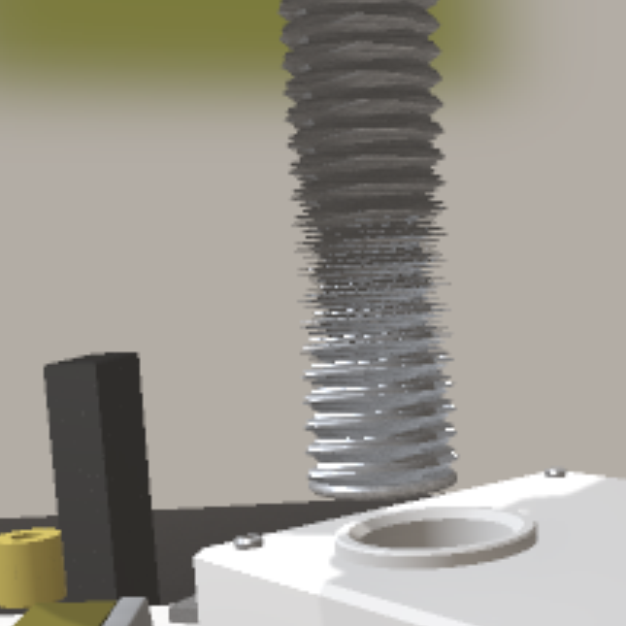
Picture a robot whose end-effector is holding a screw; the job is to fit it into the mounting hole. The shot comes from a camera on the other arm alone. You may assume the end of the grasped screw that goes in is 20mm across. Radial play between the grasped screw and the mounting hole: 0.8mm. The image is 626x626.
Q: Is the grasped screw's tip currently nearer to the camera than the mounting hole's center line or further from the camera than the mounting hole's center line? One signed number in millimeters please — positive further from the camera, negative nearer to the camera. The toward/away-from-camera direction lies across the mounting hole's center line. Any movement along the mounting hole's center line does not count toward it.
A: -6.6
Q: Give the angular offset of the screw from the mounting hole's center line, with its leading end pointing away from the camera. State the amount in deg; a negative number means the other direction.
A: 0
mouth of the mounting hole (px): (436, 526)
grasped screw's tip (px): (384, 486)
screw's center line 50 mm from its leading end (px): (363, 91)
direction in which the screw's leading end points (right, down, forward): [0.03, 0.99, 0.13]
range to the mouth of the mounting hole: 15.2 cm
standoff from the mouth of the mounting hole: 7.4 mm
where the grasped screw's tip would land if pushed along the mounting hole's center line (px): (387, 541)
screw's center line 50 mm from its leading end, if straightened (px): (362, 91)
